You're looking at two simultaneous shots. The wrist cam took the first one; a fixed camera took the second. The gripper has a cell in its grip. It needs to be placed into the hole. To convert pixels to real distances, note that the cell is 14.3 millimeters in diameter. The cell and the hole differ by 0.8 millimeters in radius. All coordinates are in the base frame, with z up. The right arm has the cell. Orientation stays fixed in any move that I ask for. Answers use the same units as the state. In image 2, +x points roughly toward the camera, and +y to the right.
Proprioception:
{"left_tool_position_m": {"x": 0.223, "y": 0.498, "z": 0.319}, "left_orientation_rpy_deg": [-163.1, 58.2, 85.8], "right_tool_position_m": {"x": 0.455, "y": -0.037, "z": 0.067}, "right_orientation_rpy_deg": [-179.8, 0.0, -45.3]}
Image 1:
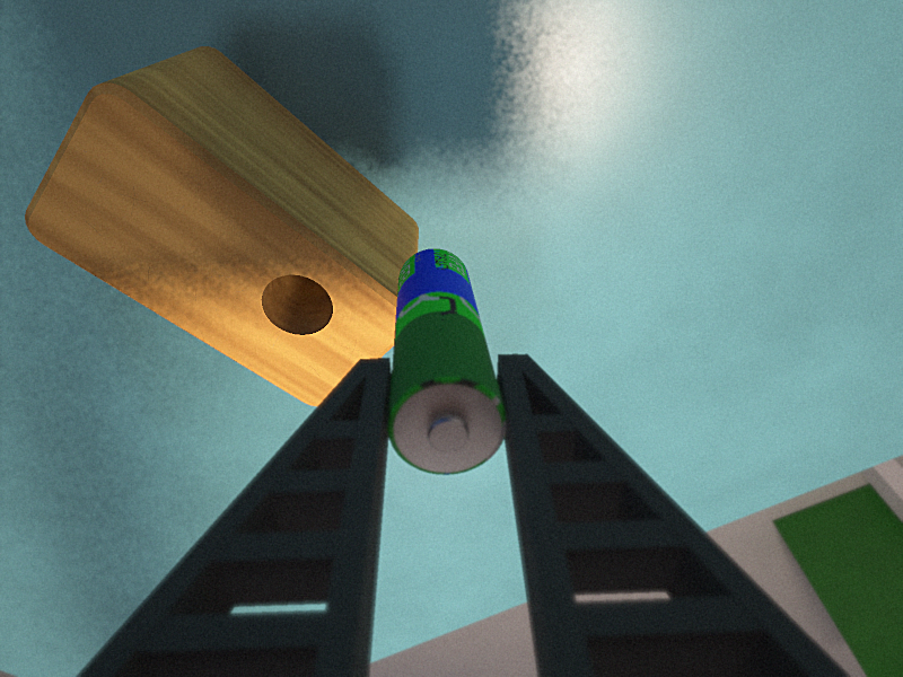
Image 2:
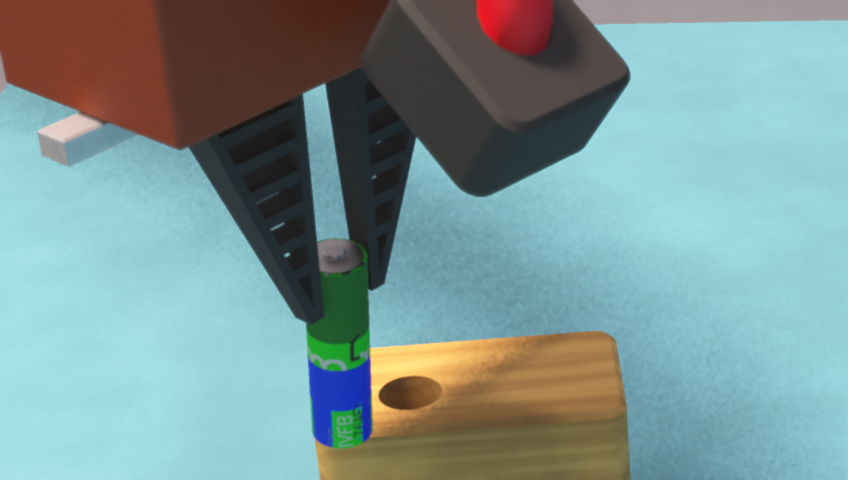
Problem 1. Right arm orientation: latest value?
[-179.8, 0.0, -45.3]
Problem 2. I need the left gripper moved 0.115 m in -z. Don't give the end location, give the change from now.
{"x": 0.000, "y": 0.000, "z": -0.115}
